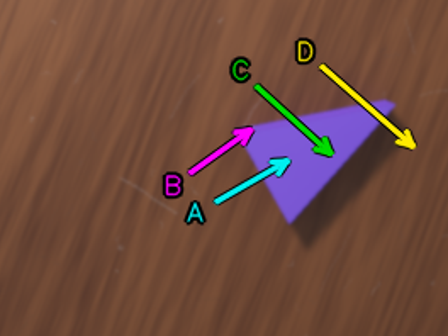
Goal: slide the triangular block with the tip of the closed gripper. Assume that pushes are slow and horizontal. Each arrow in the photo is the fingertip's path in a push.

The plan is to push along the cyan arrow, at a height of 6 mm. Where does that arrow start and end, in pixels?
From (216, 201) to (286, 161)

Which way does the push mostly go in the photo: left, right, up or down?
right

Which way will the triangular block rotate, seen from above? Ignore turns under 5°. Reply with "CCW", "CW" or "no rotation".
no rotation
